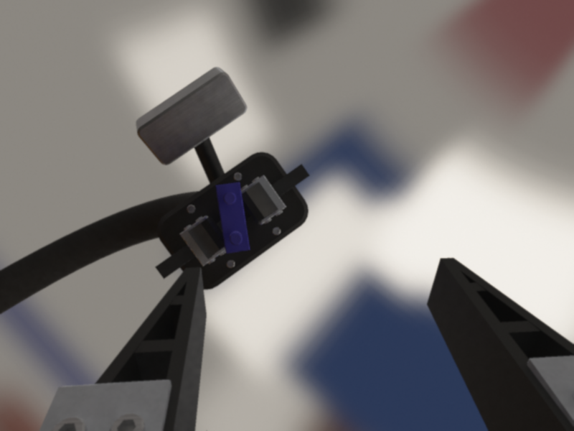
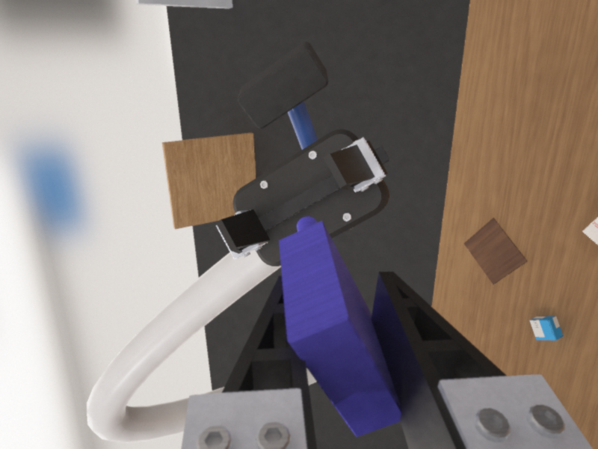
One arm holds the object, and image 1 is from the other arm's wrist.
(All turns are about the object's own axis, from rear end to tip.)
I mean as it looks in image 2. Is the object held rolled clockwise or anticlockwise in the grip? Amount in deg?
27 degrees anticlockwise

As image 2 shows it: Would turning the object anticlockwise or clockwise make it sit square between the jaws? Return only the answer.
Clockwise

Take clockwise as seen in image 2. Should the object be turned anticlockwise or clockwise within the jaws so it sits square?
Clockwise

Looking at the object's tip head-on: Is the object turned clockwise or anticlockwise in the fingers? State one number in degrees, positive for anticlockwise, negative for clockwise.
-27
